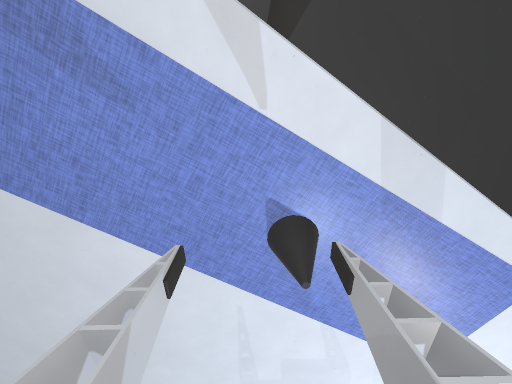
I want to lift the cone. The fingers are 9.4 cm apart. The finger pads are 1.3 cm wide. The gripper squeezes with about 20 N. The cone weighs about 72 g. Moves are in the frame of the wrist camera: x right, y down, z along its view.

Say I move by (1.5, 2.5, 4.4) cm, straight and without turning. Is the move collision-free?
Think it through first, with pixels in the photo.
Path of the gripper's tip: (257, 251) to (274, 267)
Height above the table: 10.3 cm to 7.2 cm
Nothing is in the way.
Answer: Yes.

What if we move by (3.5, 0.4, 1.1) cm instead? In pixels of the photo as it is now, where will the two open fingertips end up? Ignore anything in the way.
(240, 253) and (375, 250)

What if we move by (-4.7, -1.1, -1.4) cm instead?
(96, 241) and (258, 237)

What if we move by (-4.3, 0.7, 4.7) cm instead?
(151, 246) and (262, 243)

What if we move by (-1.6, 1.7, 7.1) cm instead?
(191, 250) and (289, 248)
